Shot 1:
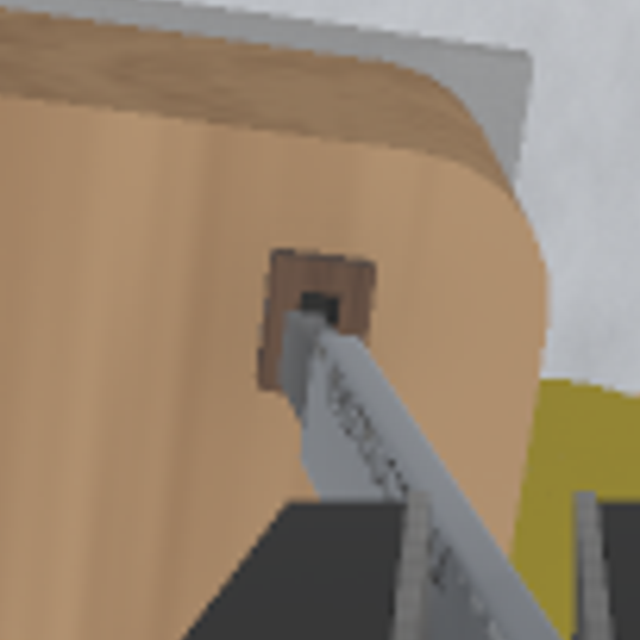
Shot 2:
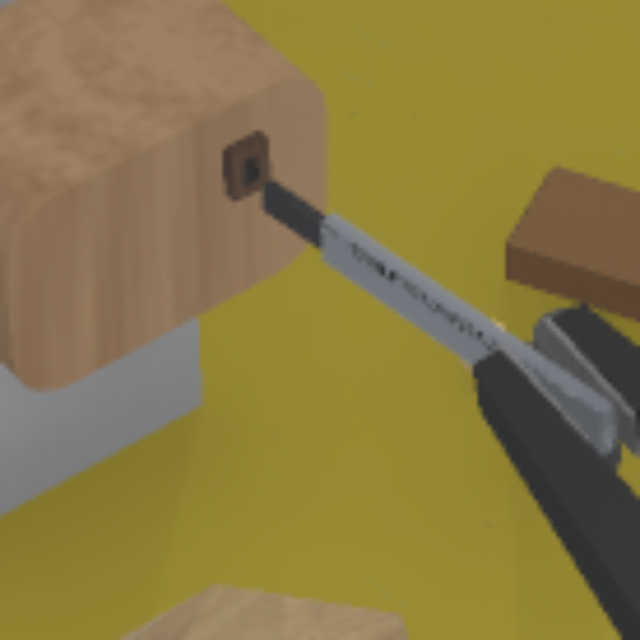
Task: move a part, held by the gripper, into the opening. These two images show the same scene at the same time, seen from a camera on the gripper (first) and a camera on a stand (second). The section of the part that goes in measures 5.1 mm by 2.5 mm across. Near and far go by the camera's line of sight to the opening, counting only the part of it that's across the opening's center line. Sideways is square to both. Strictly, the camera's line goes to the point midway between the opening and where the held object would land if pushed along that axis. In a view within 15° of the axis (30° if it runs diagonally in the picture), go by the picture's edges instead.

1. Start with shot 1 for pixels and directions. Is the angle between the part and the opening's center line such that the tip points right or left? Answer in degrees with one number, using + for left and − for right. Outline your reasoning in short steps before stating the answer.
Tip at (299, 346)
50 mm back along its center line: (436, 584)
If it were straight, that would be at (322, 596)
The difference has a component of 115.4 px right
At about 19.13 px/mm, that's 115.4 / 19.13 = 6.0 mm
Its tail end leans asin(6.0 / 50) = 7° that way, so its tip points left
=> +7
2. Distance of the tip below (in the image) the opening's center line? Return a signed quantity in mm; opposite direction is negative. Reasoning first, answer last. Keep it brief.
Tip at (299, 346), opening at (316, 329)
Gap along the axis ≈ 6.2 mm
Pushed straight in, it lands at (297, 324)
Its miss has a component of 5.8 px up in the image
Scale that way ≈ 13.18 px/mm
Offset = 5.8 / 13.18 = 0.4 mm
=> -0.4
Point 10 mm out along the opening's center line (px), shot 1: (320, 366)
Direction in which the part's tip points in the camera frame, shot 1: [-0.22, -0.36, 0.91]
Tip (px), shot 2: (267, 194)
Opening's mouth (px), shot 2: (251, 170)
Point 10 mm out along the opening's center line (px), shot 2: (288, 204)
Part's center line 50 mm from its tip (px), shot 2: (489, 348)
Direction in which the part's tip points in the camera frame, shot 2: [-0.66, -0.41, 0.63]
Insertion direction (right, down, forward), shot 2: [-0.57, -0.48, 0.67]
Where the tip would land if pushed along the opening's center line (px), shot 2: (244, 173)
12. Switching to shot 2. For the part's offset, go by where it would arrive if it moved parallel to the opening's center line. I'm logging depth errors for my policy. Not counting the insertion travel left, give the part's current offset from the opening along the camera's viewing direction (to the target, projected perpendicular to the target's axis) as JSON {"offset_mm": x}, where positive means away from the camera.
{"offset_mm": -0.9}
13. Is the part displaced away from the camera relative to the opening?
No
